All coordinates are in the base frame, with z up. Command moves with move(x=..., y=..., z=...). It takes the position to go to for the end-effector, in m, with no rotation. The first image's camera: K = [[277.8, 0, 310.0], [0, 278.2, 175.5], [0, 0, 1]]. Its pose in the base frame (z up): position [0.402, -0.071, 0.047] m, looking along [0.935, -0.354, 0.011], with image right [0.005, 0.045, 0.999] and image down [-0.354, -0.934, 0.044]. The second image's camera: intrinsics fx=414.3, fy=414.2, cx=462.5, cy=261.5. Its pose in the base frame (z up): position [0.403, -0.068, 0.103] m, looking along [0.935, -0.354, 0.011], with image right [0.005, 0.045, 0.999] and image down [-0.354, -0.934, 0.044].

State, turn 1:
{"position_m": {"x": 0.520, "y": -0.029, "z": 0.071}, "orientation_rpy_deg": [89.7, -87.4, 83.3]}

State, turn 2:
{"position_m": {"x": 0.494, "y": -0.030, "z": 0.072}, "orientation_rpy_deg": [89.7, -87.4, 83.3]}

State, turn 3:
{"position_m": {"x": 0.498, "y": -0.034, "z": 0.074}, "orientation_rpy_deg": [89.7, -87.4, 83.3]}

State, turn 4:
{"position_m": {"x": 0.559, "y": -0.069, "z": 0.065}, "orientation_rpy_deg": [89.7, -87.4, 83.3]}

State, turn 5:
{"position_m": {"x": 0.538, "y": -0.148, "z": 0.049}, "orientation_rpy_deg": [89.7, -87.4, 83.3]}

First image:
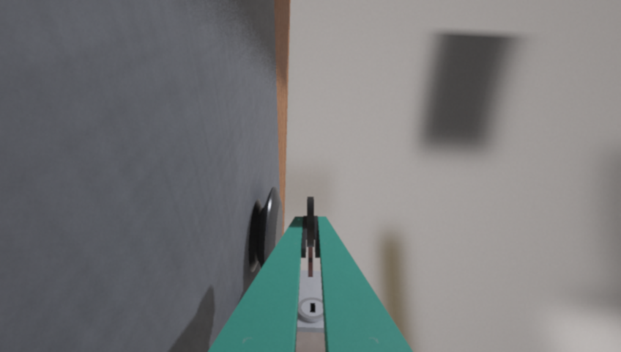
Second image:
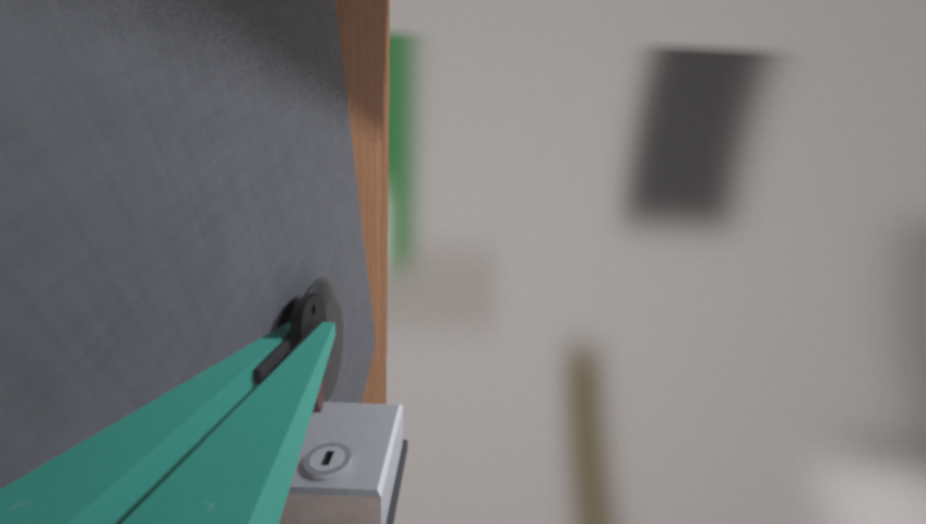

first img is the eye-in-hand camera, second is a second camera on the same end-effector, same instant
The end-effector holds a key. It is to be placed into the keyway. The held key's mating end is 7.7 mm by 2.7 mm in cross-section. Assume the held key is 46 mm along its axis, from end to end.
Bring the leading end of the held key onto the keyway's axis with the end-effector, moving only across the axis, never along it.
move(x=0.540, y=-0.148, z=0.051)
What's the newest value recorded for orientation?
[89.7, -87.4, 83.3]
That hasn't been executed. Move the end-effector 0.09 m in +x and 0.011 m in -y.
move(x=0.628, y=-0.159, z=0.049)
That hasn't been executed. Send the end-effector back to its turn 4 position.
move(x=0.559, y=-0.069, z=0.065)
